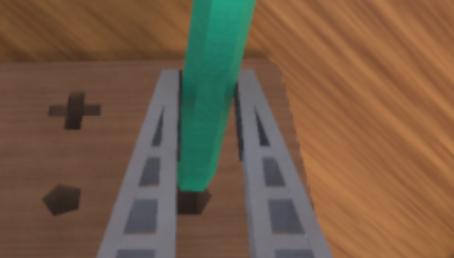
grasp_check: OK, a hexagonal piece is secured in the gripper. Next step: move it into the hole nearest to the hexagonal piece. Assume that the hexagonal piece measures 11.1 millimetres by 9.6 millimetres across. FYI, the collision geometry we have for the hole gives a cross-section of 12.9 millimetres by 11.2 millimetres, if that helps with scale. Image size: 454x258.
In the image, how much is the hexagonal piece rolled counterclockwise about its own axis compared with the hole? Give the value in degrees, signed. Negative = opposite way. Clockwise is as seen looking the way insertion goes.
-3
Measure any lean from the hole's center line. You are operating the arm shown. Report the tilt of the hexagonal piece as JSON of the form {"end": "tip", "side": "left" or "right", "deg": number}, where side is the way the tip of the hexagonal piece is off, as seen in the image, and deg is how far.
{"end": "tip", "side": "left", "deg": 4}
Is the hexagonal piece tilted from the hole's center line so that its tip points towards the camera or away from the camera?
away
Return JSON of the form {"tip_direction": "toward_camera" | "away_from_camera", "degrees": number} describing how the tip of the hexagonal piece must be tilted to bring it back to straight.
{"tip_direction": "toward_camera", "degrees": 15}
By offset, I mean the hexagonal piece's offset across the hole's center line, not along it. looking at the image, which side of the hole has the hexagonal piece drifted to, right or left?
right
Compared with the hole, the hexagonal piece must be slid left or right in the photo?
Left
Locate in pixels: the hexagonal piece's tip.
[192, 171]
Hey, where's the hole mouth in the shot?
[186, 196]
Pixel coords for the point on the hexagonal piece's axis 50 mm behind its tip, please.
[215, 51]
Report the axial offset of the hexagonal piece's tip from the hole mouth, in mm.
9 mm
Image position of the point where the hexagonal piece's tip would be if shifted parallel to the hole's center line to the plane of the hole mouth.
[191, 197]
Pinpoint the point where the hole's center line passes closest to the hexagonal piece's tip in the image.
[187, 170]
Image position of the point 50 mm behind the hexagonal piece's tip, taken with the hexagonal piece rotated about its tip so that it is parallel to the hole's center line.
[198, 5]
